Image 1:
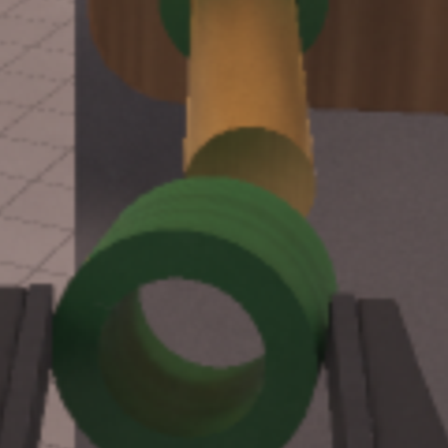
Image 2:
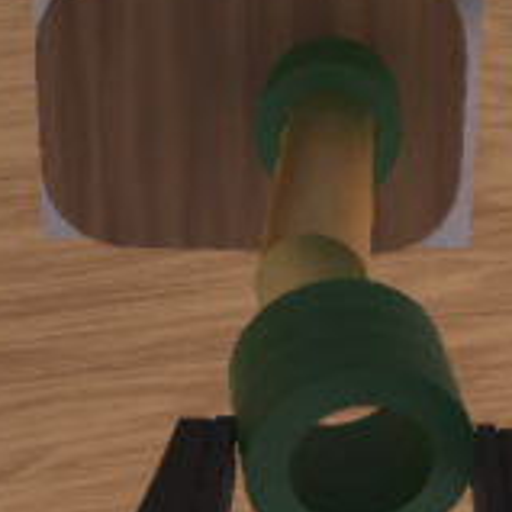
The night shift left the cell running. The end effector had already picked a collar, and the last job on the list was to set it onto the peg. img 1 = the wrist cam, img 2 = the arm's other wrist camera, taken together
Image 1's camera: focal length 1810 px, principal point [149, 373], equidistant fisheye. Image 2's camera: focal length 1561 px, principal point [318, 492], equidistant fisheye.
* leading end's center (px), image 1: [215, 294]
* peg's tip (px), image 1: [249, 187]
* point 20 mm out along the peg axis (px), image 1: [253, 306]
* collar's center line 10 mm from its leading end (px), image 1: [189, 344]
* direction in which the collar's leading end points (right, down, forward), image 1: [0.21, -0.37, 0.91]
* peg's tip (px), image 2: [312, 287]
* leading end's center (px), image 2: [336, 369]
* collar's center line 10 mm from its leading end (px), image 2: [355, 443]
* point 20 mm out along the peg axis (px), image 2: [302, 385]
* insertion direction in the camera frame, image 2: [0.04, -0.51, 0.86]
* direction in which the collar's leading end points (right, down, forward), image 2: [-0.14, -0.63, 0.77]
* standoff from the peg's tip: 18 mm
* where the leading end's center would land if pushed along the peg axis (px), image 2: [341, 284]
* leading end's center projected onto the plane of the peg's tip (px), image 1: [216, 190]

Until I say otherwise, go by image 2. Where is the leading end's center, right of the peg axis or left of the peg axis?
right

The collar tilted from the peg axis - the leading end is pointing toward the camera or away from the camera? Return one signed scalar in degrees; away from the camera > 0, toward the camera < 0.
-8

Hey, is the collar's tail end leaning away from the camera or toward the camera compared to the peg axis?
away

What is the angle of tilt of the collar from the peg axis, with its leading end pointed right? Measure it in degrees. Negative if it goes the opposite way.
-10

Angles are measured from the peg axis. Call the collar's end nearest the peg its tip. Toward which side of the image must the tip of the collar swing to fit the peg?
Right
